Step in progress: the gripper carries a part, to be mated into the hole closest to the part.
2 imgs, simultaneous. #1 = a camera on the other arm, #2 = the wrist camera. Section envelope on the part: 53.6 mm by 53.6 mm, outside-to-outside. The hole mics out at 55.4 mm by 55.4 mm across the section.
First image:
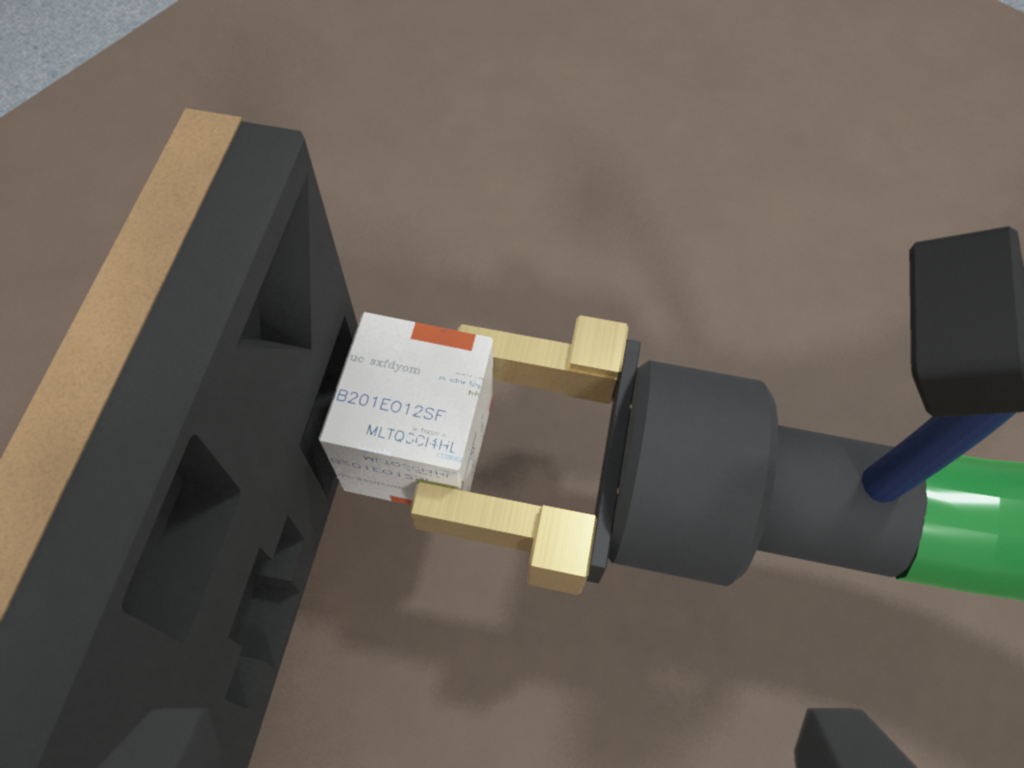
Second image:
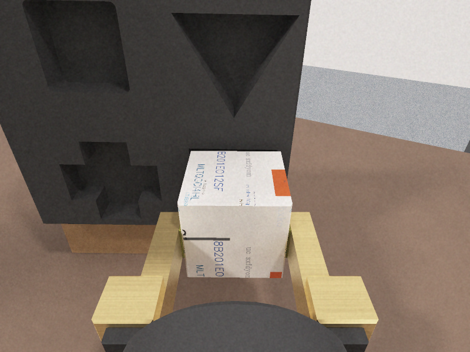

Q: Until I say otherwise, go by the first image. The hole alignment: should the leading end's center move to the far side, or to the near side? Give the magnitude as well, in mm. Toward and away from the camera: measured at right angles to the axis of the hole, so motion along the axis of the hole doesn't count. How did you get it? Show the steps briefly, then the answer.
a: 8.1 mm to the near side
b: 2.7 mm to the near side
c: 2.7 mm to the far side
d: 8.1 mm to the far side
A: The first image: leading end at (351, 404), hole at (335, 409)
The second image: leading end at (235, 186), hole at (232, 185)
Let g be the gap along the axis, d the offset away from the first image's camera, and s the offset downward in the first image
s ≈ -3.4 mm
In the first image it looks 5.6 mm out along the axis: 0.96 g + 0.27 d = 5.6
In the second image it looks 0.7 mm out along the axis: 0.58 g + 0.75 d + 0.32 s = 0.7
Solving: g = 6.6 mm, d = -2.7 mm
Answer: c
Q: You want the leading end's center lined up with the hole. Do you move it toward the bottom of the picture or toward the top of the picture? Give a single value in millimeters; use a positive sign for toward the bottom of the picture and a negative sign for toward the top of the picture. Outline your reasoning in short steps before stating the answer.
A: Leading end at (351, 404), hole at (335, 409)
Gap along the axis ≈ 6.6 mm
Pushed straight in, it lands at (335, 401)
Its miss has a component of 8.5 px toward the top of the picture
Scale that way ≈ 2.54 px/mm
Offset = 8.5 / 2.54 = 3.3 mm
Answer: +3.3
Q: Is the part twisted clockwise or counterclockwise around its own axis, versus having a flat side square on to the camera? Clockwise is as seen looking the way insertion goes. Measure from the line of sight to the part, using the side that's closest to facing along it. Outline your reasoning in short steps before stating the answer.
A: Across its leading end, its midline runs from (331, 464) to (370, 347)
Square to the camera, that would run from (337, 469) to (366, 339)
So it's rolled about 22° clockwise
Answer: Clockwise
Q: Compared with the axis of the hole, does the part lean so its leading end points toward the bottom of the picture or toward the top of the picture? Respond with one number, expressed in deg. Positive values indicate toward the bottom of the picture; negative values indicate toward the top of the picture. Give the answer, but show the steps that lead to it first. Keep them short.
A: Leading end at (351, 404)
50 mm back along its center line: (475, 430)
If it were straight, that would be at (476, 428)
The difference has a component of 2.0 px toward the bottom of the picture
At about 2.58 px/mm, that's 2.0 / 2.58 = 0.8 mm
Its rear end leans asin(0.8 / 50) = 1° that way, so its leading end points toward the top of the picture
Answer: -1
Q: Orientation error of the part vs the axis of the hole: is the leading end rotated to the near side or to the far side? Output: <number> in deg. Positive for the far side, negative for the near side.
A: 0
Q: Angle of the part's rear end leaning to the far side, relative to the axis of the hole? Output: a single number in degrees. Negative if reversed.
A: 0
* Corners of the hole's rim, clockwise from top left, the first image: (344, 314), (365, 381), (327, 498), (298, 445)
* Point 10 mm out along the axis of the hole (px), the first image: (360, 414)
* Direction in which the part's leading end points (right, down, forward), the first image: [-0.98, -0.20, 0.08]
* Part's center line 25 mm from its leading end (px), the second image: (235, 211)
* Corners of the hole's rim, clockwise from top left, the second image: (188, 148), (277, 149), (270, 217), (193, 216)
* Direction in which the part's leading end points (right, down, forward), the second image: [0.01, -0.56, 0.83]
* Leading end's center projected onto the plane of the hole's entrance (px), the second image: (235, 180)
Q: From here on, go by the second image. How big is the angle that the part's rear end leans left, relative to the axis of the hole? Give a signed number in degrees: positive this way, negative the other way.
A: +1
